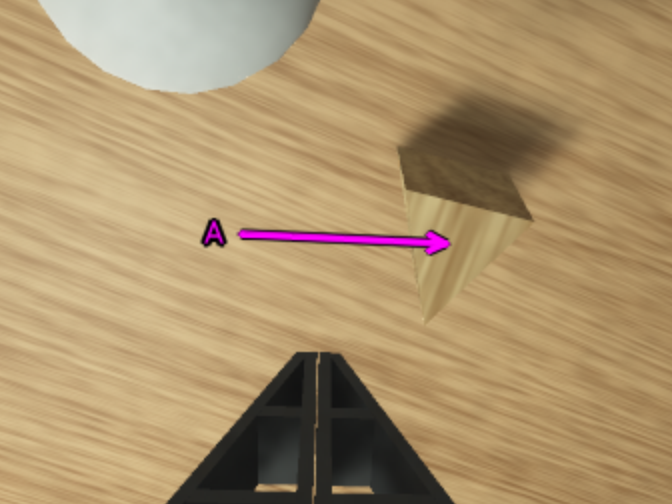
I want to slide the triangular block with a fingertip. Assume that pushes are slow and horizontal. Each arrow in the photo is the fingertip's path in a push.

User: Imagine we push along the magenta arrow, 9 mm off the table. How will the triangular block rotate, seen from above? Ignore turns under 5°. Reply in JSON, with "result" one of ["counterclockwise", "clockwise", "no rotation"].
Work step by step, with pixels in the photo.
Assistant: The push goes from (242, 234) to (445, 243).
In the photo, it goes mostly right.
The center of mass is at (446, 221). Projected to the push's height, it's at (443, 211).
The push's line passes below the center of mass.
Pushing right, below the center of mass, turns it counterclockwise.
Answer: {"result": "counterclockwise"}
